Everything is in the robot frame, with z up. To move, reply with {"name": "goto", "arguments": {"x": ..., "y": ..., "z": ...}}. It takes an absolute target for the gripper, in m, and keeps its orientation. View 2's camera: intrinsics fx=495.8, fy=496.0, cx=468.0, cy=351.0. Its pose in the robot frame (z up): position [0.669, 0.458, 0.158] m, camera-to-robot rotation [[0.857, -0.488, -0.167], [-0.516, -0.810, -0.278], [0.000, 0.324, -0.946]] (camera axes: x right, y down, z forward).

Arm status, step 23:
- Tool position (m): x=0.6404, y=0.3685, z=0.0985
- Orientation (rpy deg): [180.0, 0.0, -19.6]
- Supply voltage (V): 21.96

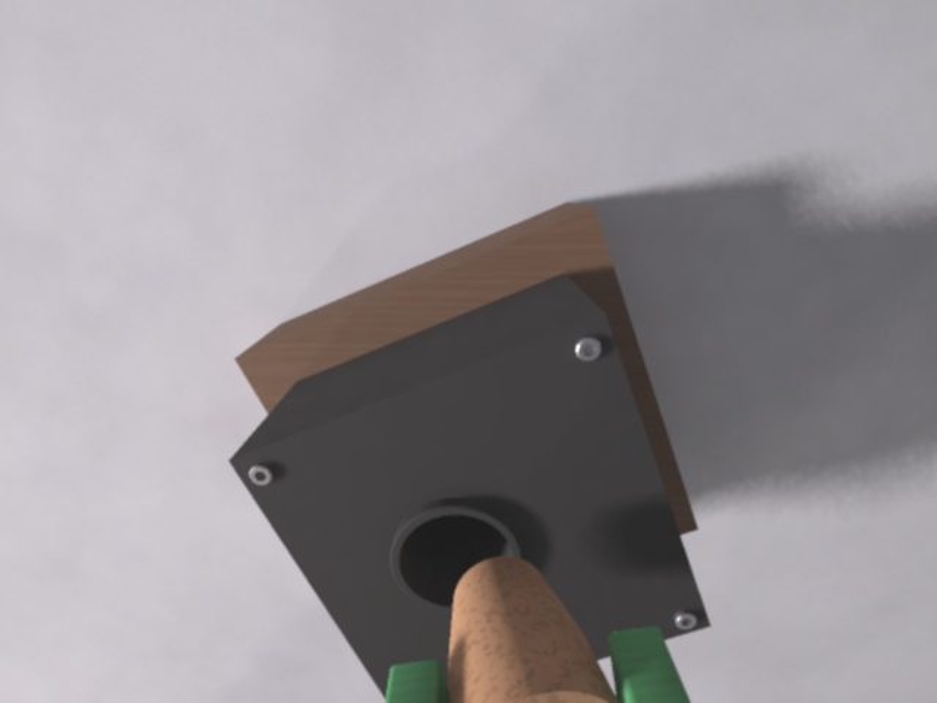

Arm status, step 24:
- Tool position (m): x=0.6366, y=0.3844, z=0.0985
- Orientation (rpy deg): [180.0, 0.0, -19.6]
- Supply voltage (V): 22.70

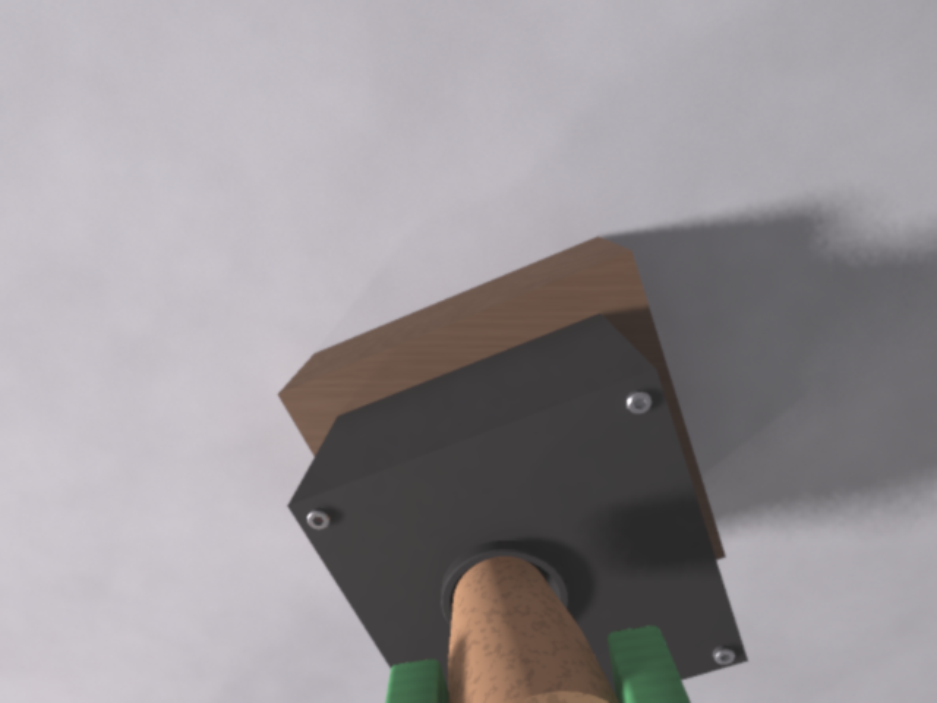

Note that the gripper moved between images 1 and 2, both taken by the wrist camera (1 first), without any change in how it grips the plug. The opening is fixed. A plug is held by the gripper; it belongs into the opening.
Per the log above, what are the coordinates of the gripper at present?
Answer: x=0.6366, y=0.3844, z=0.0985
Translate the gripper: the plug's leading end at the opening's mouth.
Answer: {"name": "goto", "arguments": {"x": 0.6323, "y": 0.3734, "z": 0.0885}}
